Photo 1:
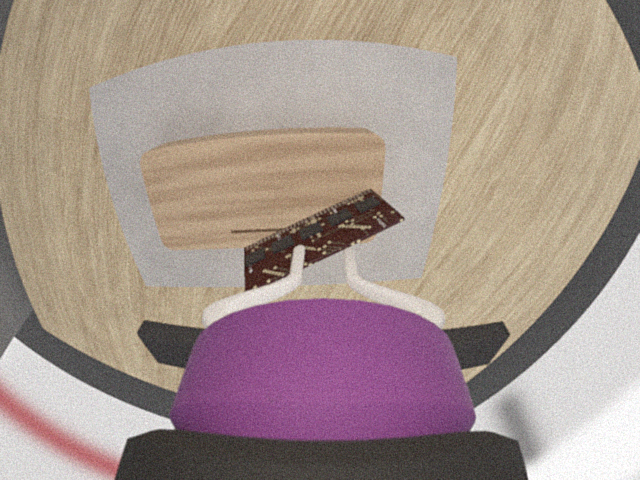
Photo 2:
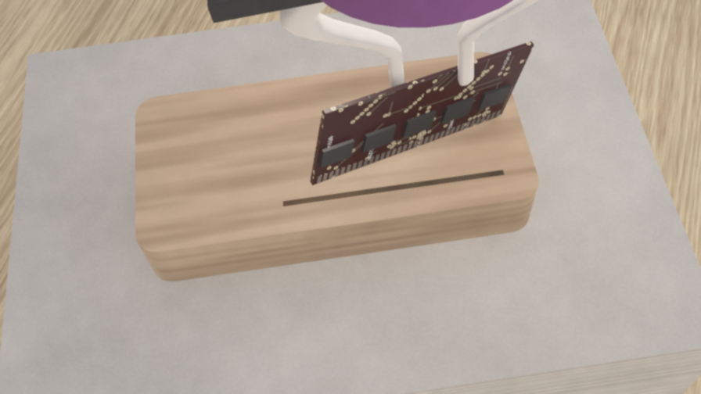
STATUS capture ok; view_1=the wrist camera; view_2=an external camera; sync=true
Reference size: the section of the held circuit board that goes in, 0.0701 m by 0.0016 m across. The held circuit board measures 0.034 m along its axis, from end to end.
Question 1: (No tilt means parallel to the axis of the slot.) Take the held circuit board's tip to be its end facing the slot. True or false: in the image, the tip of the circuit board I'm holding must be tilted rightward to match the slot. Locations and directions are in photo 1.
True

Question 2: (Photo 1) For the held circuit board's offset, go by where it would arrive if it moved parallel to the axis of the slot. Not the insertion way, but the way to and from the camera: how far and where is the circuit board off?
10.0 mm too close to the camera

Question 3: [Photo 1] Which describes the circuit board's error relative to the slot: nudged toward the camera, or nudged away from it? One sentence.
It's nudged toward the camera.

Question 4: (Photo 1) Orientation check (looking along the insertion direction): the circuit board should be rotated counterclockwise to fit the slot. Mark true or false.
False

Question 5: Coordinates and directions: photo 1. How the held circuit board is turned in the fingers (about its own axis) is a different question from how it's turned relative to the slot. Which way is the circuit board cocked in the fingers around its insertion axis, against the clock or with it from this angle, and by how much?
Against the clock, 21°

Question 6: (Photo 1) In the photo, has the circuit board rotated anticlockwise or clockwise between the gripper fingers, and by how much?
It has rotated 21° anticlockwise between the fingers.

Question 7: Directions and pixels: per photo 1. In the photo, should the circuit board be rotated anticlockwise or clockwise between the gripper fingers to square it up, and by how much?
It should be rotated 21° clockwise between the fingers.

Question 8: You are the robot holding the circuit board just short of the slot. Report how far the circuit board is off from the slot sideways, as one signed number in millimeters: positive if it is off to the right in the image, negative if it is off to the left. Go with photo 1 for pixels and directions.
+6.4 mm

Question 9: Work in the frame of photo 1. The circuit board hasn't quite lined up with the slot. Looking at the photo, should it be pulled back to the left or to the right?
It should be pulled back to the left.
